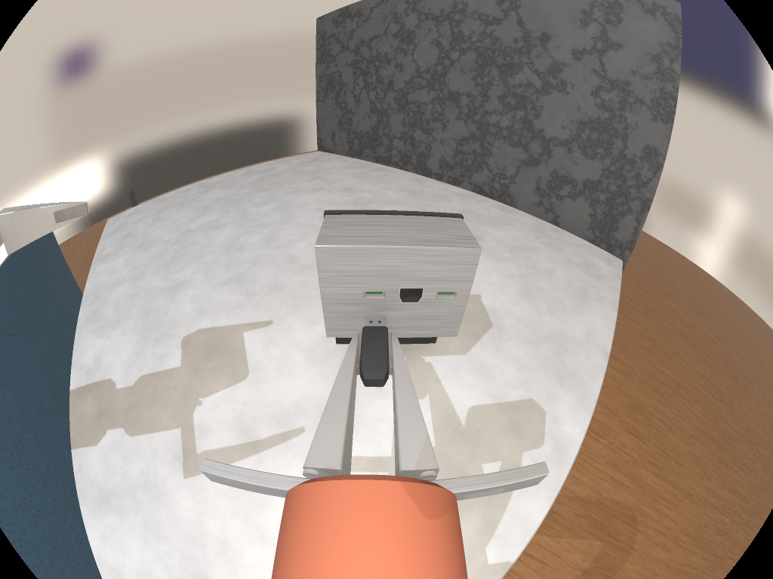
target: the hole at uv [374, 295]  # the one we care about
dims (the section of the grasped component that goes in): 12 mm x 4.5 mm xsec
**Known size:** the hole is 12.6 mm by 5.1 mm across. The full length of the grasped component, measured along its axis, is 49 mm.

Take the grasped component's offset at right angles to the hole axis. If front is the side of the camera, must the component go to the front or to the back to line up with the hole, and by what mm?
To the front, 18 mm.
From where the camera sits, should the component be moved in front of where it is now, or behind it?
in front
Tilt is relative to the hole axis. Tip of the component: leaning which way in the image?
Right
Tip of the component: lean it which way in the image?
Left
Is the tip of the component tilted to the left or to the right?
The tip is tilted to the right.
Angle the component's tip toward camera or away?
toward
